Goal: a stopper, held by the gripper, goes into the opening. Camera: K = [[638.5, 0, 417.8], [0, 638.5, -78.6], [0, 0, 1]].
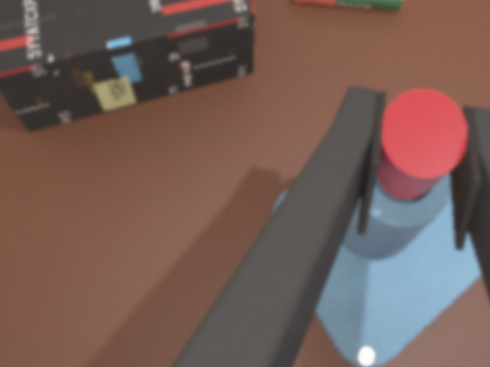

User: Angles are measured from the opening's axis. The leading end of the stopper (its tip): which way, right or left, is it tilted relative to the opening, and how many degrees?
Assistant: Right, 4.0°

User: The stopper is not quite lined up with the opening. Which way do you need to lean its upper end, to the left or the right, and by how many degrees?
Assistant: To the right, 4.0°

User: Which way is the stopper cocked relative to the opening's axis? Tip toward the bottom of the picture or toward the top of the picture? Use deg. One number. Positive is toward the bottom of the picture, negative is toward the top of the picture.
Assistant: -3.0

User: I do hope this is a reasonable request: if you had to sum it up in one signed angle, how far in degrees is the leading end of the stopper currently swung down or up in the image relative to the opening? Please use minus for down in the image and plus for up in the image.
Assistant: +3.0°

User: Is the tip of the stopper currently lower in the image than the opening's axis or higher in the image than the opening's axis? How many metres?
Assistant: 0.0013 m lower
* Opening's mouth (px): (404, 166)
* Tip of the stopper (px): (405, 169)
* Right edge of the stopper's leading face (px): (432, 170)
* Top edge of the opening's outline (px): (404, 132)
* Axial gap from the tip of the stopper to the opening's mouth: 0.0018 m
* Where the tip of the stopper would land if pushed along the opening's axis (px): (403, 171)
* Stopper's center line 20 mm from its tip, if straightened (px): (420, 146)
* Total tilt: 5.0°
